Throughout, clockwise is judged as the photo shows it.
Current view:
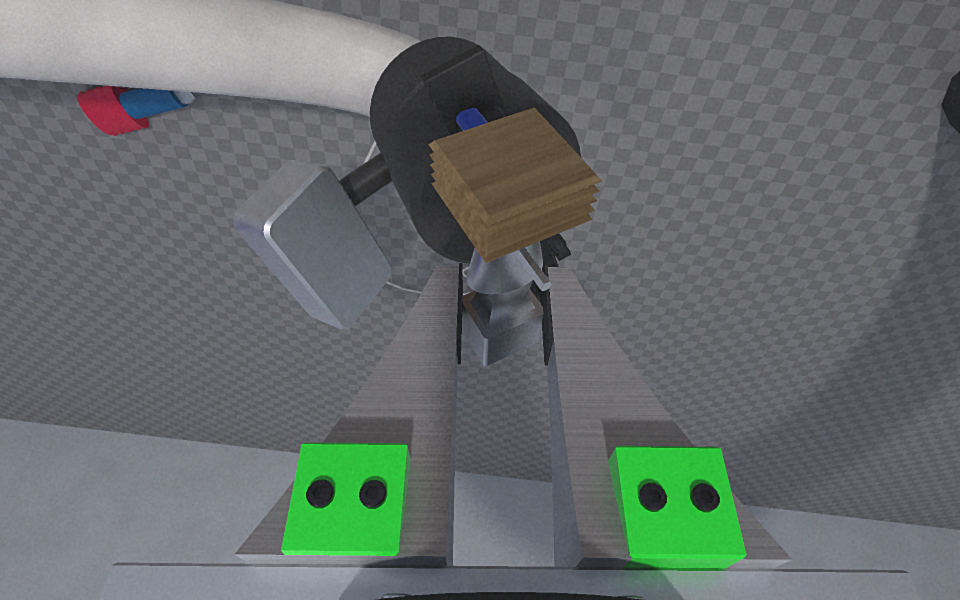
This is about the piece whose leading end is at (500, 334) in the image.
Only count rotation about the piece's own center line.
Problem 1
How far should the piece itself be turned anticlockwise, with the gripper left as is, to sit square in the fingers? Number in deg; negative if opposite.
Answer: -28
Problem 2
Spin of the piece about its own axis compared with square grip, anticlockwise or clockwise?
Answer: anticlockwise
